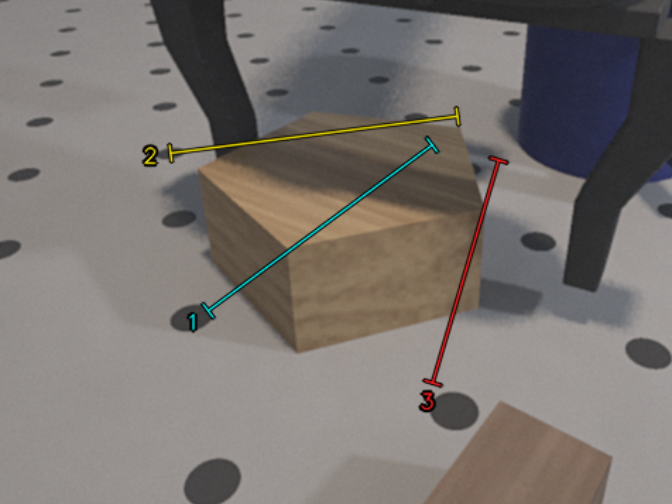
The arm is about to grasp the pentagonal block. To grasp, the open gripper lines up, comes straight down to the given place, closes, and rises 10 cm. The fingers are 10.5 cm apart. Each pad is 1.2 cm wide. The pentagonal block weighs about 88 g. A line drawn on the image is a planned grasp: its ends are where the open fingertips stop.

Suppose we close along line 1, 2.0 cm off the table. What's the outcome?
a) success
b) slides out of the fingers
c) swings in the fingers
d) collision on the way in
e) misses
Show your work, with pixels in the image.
Open fingertips: (208, 310) and (432, 145)
Way in: clear.
The fingers overlap it by 1.2 cm from their tips.
Width at the pads: 7.7 cm
Once gripped, the pads press on it about 20° from head-on.
Weight: about 88 g
Center of mass: (351, 213), 0.1 cm horizontally from the middle of where it's gripped
The pads can hold that.
Answer: a
